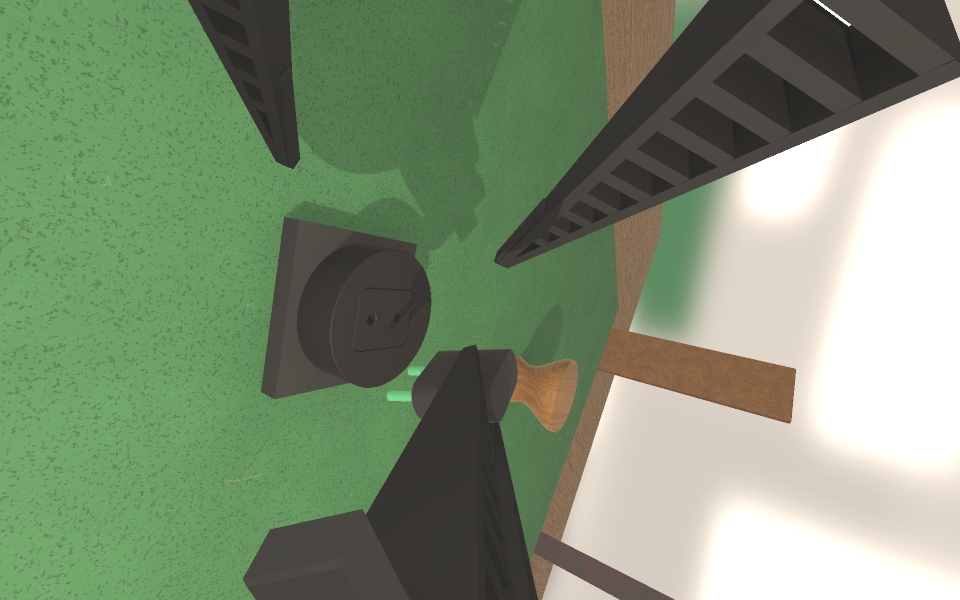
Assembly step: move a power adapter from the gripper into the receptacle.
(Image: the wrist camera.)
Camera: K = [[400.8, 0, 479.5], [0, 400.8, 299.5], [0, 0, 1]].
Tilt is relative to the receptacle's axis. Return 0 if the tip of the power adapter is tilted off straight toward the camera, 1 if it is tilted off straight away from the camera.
0
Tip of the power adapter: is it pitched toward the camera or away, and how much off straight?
Toward, 2°
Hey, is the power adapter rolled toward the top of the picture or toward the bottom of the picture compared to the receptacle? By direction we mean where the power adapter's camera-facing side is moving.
Down
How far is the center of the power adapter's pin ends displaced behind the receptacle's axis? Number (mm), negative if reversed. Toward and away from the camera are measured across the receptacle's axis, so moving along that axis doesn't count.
-6
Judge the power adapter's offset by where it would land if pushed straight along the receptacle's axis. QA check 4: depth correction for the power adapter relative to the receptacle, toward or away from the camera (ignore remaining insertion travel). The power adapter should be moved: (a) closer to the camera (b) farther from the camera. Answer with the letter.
b
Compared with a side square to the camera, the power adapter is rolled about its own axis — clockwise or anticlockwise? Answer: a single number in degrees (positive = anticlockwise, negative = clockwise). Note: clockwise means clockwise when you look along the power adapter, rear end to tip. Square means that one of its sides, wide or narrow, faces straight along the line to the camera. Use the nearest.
36
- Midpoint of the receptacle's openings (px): (385, 319)
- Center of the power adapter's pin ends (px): (399, 382)
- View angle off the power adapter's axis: 56 deg
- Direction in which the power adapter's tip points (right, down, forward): [-0.92, 0.07, 0.38]
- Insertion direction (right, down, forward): [-0.85, -0.19, 0.48]
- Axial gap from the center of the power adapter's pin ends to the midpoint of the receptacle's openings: 26 mm
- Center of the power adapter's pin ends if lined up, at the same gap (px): (425, 331)
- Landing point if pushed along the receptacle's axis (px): (359, 367)
